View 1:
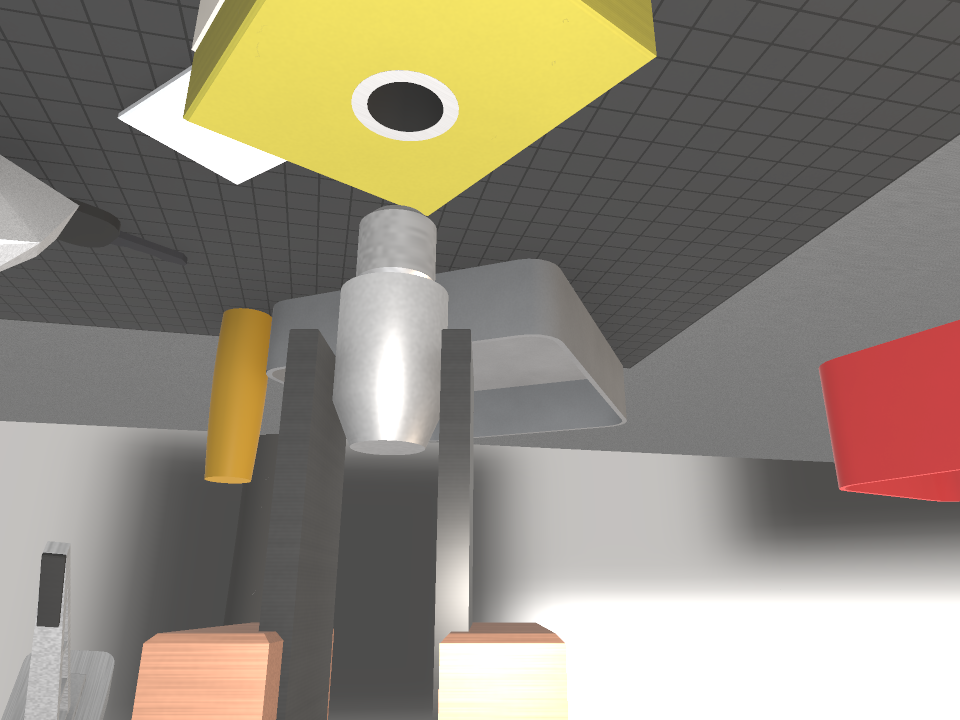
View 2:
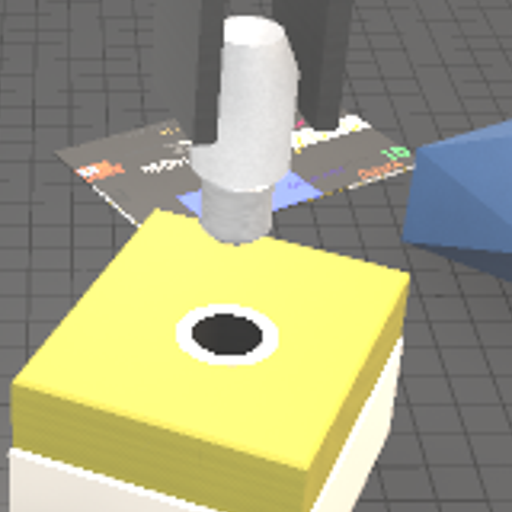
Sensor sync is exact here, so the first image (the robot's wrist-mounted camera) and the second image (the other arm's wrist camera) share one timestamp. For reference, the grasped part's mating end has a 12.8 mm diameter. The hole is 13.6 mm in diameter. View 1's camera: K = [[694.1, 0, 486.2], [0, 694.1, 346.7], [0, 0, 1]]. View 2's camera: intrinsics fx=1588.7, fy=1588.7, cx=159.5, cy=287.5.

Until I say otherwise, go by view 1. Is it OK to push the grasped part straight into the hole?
Yes. It's lined up and straight, so slide it straight in.
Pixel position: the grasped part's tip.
(398, 219)
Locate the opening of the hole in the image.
(405, 108)
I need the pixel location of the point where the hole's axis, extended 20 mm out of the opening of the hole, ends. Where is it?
(400, 205)
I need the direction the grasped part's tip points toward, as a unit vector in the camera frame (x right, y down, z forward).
[0.00, -0.94, 0.34]
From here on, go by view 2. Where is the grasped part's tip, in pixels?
(234, 232)
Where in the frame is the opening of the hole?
(227, 334)
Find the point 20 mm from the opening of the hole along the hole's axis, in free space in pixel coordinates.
(234, 243)
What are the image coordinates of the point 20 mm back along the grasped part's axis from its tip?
(242, 132)
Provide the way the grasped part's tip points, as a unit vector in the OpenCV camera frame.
[-0.04, 0.83, 0.56]
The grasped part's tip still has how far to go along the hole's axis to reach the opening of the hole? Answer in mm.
22.5 mm
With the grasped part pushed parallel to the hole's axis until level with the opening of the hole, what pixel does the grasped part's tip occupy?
(226, 335)
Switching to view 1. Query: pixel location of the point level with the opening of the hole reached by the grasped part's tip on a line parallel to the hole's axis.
(404, 108)
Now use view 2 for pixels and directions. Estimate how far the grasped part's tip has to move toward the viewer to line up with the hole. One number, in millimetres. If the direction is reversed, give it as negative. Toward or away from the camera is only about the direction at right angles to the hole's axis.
-0.2
